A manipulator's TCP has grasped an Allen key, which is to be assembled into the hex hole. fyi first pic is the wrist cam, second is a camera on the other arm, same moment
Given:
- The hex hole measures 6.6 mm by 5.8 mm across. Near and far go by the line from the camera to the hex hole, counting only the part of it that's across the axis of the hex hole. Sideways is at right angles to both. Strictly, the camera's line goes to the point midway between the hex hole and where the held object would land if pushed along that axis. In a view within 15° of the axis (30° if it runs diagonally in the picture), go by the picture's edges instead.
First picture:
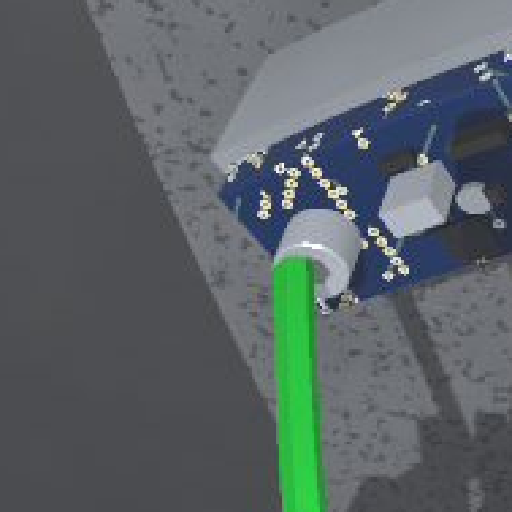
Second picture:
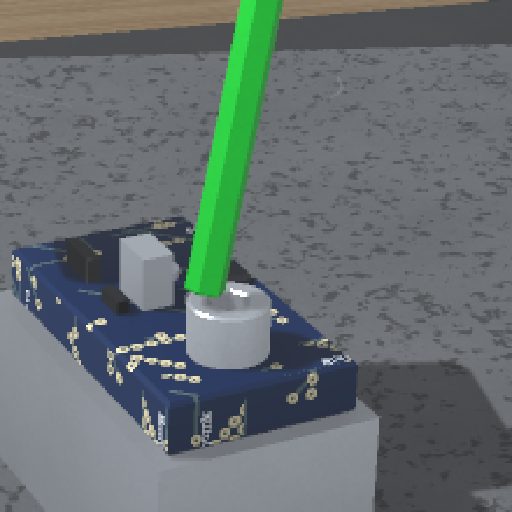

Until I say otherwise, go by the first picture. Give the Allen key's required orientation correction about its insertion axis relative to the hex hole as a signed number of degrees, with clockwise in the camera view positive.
-16°

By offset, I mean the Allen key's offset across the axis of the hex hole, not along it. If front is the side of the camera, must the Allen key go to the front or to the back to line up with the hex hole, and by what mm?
To the back, 3 mm.

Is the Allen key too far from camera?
No

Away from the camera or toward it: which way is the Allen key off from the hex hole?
toward

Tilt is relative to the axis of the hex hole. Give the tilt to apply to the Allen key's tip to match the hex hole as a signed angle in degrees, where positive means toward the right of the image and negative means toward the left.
+17°

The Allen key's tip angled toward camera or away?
toward

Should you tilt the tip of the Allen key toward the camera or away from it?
away

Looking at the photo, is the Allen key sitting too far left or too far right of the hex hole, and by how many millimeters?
Too far left, 3 mm

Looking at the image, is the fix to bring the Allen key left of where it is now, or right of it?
The fix is to bring it right.
